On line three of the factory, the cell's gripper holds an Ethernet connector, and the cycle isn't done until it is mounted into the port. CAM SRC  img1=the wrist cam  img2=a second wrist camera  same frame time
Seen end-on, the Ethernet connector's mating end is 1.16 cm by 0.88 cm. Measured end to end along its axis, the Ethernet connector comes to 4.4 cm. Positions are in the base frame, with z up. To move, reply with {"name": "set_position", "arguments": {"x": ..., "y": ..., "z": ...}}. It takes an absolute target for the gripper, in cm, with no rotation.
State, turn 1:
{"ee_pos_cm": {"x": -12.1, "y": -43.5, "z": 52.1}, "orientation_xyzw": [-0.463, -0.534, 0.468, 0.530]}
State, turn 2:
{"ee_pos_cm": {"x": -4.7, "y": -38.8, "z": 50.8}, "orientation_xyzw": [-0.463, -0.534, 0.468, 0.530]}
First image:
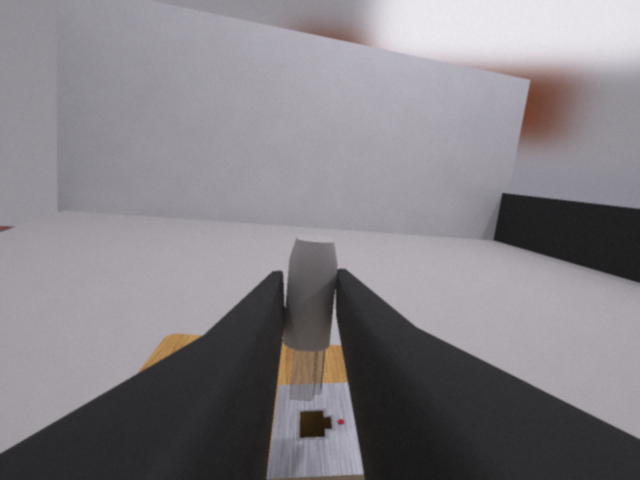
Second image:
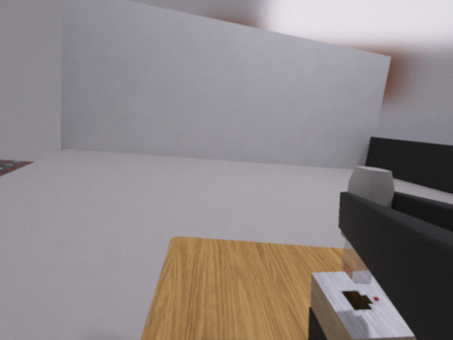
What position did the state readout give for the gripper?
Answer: {"x": -4.7, "y": -38.8, "z": 50.8}
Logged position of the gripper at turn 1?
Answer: {"x": -12.1, "y": -43.5, "z": 52.1}
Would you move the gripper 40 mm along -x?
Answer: {"name": "set_position", "arguments": {"x": -8.7, "y": -38.8, "z": 50.8}}
